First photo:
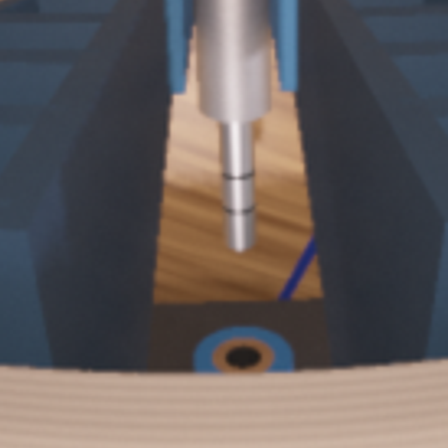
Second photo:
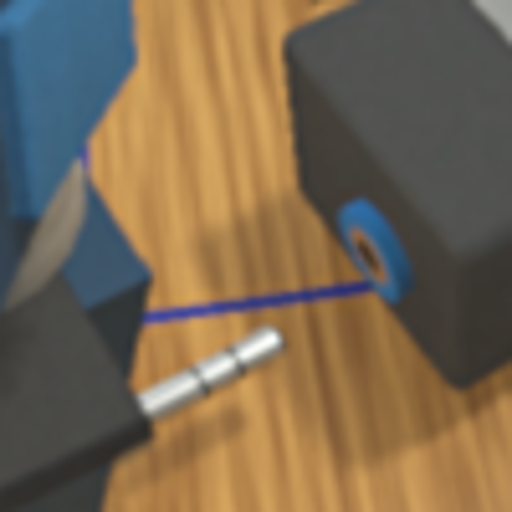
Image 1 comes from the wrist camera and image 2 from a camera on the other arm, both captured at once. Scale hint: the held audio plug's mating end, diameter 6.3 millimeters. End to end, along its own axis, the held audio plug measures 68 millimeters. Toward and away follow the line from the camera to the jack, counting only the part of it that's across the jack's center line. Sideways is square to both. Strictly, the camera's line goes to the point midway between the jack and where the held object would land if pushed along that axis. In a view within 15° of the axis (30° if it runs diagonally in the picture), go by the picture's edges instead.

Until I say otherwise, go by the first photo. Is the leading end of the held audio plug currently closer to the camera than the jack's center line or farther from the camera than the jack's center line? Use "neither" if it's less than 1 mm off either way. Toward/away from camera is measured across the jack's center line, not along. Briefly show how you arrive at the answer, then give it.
The first photo: tip at [240, 244], jack at [243, 357]
The second photo: tip at [280, 338], jack at [368, 255]
Let g be the gap along the axis, d the offset away from the first photo's camera, and s the offset to the right in the first photo
s ≈ 0.0 mm
In the first photo it looks 22.2 mm out along the axis: 0.74 g + 0.67 d = 22.2
In the second photo it looks 21.5 mm out along the axis: 0.97 g + 0.23 d + 0.12 s = 21.5
Solving: g = 19.4 mm, d = 11.7 mm
Final answer: farther
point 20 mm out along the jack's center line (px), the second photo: [272, 308]
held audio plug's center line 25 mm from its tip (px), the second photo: [160, 403]
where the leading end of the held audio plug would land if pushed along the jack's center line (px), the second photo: [370, 288]
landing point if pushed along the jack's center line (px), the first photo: [242, 320]
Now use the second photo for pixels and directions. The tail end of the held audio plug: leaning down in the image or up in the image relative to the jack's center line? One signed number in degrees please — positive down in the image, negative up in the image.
0
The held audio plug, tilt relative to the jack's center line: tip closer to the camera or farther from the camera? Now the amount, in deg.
farther, 2°
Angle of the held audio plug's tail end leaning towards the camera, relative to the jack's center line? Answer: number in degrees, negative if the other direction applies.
2
